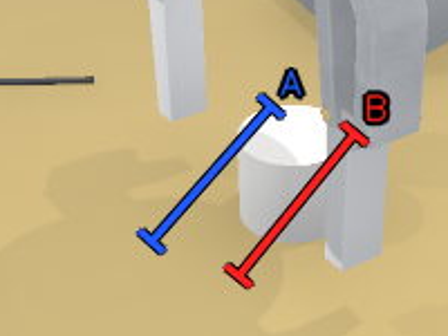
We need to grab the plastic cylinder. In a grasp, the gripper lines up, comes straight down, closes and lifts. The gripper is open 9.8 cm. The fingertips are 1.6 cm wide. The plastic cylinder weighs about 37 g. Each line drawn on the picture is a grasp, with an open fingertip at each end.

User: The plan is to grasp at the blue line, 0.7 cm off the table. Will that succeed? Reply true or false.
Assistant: false
